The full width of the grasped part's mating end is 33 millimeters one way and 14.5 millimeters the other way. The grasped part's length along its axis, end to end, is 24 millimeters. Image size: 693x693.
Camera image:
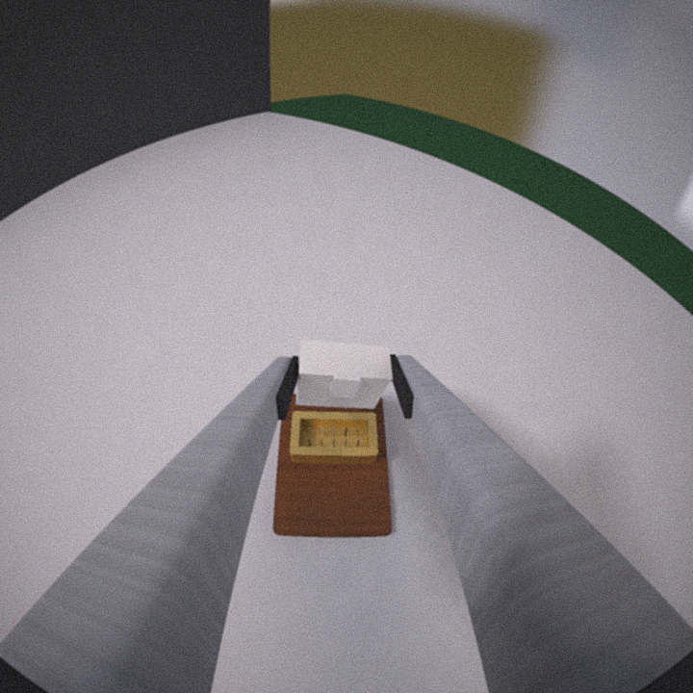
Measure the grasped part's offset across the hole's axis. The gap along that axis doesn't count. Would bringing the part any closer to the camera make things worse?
No
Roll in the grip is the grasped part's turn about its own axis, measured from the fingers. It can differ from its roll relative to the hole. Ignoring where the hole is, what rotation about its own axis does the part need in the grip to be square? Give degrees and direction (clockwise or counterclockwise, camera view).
2° clockwise
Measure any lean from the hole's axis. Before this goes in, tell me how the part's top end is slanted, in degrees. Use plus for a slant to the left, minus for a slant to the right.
-9°
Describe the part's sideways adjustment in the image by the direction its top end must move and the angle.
Left, 9°
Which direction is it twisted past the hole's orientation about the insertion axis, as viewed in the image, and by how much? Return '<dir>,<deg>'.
counterclockwise,3
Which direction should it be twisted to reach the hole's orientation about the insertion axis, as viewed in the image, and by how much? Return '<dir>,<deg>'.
clockwise,3
